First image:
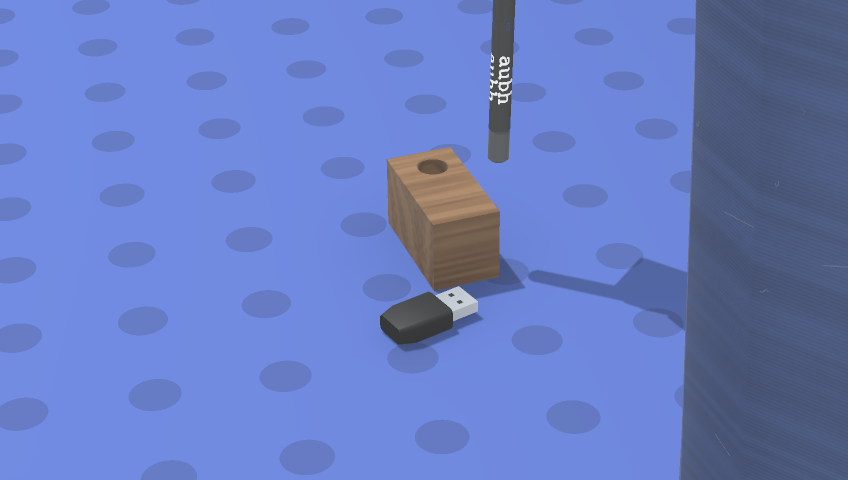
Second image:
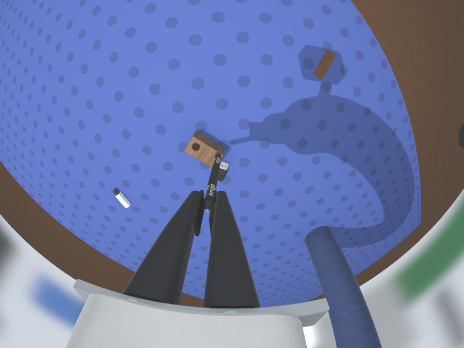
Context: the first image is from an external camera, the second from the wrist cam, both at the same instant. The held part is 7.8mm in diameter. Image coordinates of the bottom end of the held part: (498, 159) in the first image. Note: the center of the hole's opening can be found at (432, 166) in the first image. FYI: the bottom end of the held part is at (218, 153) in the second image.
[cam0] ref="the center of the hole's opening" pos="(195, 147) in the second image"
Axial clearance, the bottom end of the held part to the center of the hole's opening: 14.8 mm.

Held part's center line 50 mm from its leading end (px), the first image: (503, 28)
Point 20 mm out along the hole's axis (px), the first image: (432, 119)
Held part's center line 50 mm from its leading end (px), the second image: (215, 169)
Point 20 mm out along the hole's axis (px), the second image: (193, 153)
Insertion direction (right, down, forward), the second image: [-0.04, -0.51, 0.86]
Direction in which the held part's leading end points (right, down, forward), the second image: [0.00, -0.42, 0.91]
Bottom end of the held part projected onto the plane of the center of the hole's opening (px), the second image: (218, 149)
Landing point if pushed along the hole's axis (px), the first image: (497, 194)
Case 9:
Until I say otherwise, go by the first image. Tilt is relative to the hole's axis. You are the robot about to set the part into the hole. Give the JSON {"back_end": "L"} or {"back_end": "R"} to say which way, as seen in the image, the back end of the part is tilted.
{"back_end": "R"}
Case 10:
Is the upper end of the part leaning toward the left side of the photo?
No
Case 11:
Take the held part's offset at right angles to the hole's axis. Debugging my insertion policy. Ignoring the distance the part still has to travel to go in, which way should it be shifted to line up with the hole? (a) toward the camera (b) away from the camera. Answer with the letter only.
b
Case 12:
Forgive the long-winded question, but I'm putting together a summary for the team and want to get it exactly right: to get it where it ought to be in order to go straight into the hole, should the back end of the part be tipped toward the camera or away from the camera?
Toward
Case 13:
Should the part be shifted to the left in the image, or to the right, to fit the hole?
It should be shifted to the left.
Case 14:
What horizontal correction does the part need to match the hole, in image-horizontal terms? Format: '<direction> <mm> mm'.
left 24 mm
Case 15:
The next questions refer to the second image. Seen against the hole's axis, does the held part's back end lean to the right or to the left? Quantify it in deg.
Left, 3.5 degrees
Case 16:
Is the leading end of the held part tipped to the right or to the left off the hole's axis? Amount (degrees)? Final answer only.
Right, 3.5 degrees
